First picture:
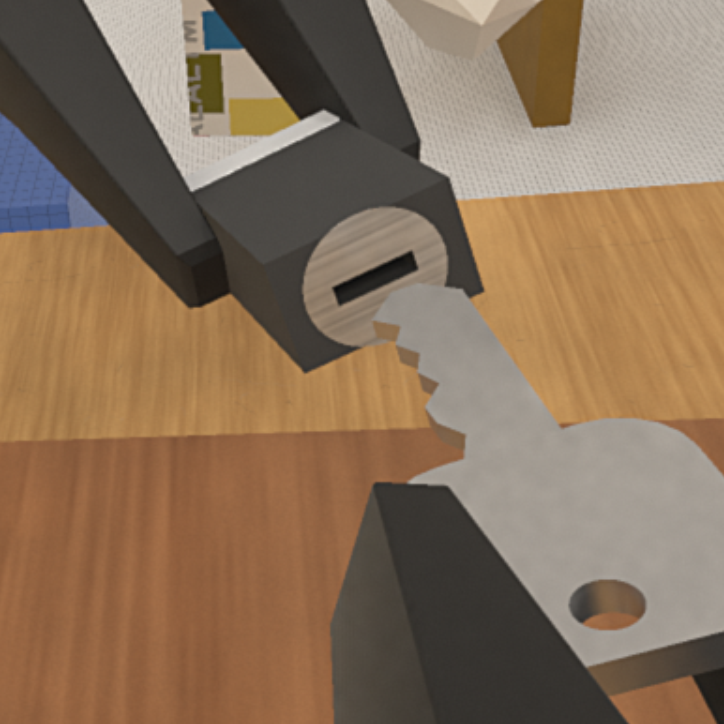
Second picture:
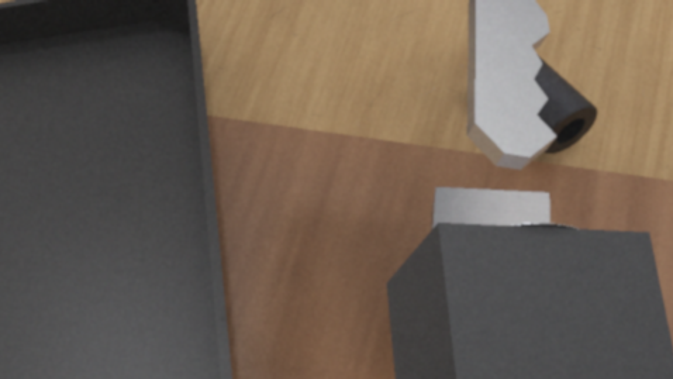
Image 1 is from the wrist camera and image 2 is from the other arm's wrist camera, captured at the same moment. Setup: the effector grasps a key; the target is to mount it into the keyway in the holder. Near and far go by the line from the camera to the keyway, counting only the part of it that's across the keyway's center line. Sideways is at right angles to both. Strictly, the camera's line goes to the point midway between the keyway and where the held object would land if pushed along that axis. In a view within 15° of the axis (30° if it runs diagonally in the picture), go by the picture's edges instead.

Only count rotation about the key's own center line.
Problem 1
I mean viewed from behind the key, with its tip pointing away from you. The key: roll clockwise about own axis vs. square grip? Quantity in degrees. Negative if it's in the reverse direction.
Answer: -27
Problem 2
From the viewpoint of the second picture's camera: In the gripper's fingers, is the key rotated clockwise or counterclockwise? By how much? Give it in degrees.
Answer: 27° clockwise
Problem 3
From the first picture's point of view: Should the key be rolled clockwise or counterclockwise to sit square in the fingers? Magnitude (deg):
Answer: 27° clockwise
